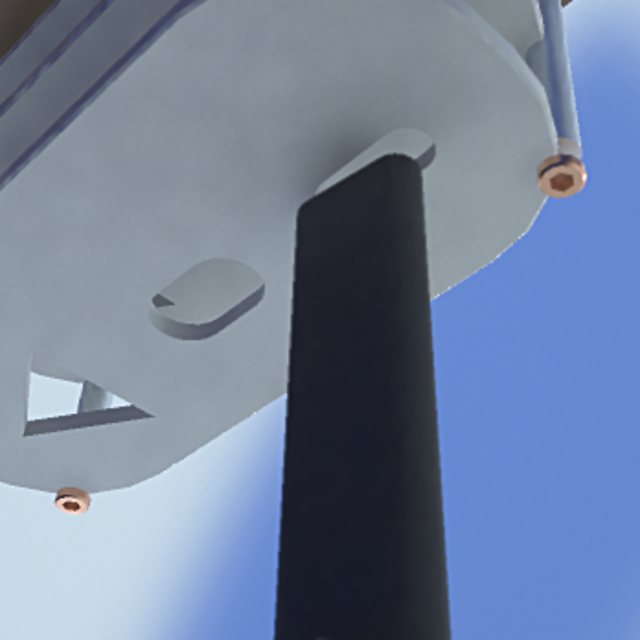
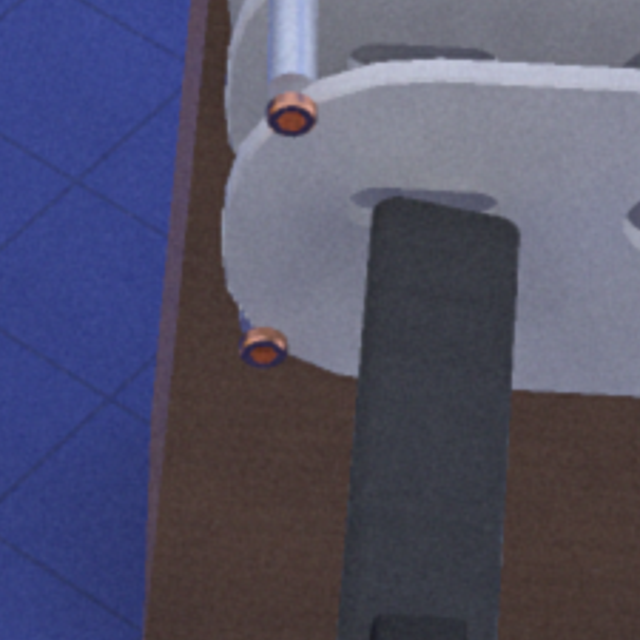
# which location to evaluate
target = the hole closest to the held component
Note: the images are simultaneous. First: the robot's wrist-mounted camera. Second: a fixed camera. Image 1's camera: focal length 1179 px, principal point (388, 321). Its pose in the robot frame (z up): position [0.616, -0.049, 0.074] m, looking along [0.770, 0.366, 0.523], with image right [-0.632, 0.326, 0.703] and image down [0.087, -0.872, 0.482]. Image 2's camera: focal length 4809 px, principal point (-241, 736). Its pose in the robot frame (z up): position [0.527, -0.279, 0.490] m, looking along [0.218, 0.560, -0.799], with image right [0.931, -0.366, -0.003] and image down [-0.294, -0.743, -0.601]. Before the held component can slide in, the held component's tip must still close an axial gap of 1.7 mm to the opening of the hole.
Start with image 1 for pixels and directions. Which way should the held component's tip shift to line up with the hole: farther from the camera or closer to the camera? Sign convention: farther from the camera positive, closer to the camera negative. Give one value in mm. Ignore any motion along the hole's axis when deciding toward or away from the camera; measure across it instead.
-1.5
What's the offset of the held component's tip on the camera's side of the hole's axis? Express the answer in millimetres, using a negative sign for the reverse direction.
-1.5
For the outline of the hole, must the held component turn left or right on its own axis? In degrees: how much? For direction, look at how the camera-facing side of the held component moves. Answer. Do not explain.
Left, 8.6°
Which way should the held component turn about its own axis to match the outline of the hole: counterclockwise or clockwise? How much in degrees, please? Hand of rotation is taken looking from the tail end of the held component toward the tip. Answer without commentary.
Counterclockwise, 8.6°
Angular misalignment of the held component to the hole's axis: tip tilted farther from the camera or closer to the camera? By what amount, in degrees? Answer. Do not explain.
Farther, 2.9°
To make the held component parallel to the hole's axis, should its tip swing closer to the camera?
Yes
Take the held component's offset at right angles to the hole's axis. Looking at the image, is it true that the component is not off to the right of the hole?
Yes
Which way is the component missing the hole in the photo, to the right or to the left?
It's missing it to the left.
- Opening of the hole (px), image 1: (374, 175)
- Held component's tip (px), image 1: (358, 196)
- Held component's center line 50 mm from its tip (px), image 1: (359, 611)
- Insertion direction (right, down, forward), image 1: [0.02, -0.75, 0.67]
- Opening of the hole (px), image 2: (423, 210)
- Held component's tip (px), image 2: (445, 225)
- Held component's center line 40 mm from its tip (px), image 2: (424, 529)
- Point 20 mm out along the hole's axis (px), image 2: (425, 358)
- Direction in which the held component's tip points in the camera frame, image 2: [0.14, -0.80, 0.59]
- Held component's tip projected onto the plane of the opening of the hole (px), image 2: (445, 212)
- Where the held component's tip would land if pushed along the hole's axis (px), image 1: (358, 185)
